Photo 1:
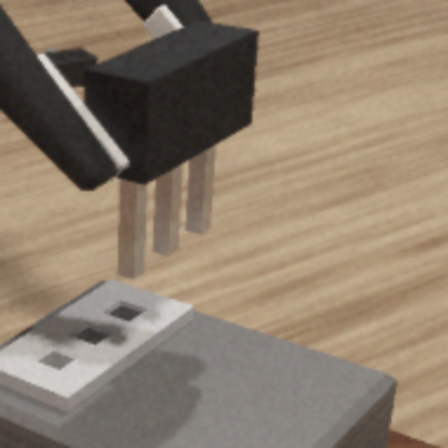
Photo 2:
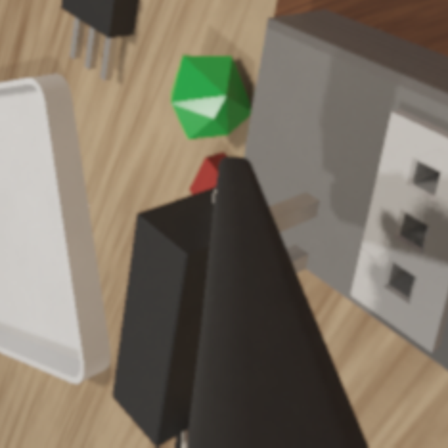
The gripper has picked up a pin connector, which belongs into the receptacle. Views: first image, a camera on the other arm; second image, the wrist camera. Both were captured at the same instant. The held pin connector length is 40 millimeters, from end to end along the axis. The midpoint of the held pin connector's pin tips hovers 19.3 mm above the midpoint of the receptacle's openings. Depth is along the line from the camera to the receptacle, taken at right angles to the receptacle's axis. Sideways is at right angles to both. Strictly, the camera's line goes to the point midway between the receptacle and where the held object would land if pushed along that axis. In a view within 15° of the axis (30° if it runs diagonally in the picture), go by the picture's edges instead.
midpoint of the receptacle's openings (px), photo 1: (91, 333)
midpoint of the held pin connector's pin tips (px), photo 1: (165, 251)
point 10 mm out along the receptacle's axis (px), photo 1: (92, 289)
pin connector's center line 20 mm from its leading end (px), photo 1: (170, 153)
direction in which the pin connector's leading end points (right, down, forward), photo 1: [0.04, 0.89, 0.46]
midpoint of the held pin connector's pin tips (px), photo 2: (300, 256)
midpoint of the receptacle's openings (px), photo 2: (411, 231)
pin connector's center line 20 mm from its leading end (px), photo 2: (230, 290)
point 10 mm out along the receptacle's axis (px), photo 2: (383, 245)
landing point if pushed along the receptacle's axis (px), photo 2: (357, 229)
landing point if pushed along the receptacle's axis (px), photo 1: (161, 338)
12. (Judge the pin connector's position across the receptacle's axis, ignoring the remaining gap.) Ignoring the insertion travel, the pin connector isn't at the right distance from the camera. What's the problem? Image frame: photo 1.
It's too close to the camera.
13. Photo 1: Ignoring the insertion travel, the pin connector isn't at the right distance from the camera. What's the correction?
Move it farther from the camera.
